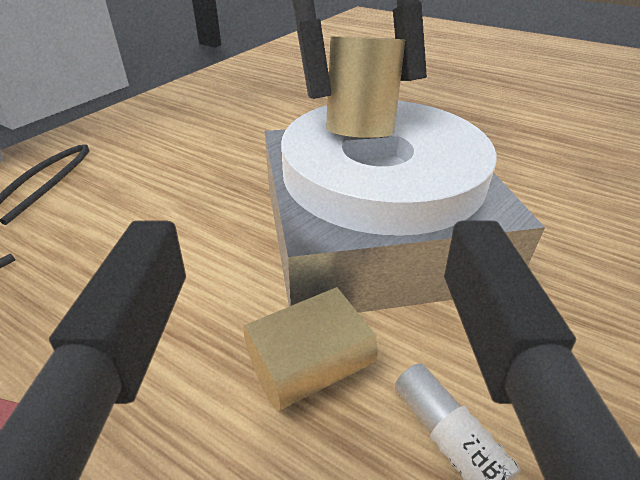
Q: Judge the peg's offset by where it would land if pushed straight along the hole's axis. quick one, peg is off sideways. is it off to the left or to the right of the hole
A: to the left
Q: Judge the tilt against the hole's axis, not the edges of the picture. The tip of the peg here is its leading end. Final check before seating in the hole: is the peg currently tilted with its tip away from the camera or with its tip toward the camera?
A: It is tilted with its tip 14° toward the camera.
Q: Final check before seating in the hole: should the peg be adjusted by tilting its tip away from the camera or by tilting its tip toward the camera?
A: It should be adjusted by tilting its tip 14° away from the camera.
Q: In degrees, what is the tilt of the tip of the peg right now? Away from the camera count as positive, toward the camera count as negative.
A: -14°
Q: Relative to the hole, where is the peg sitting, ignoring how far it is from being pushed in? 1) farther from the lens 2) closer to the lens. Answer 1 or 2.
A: 1
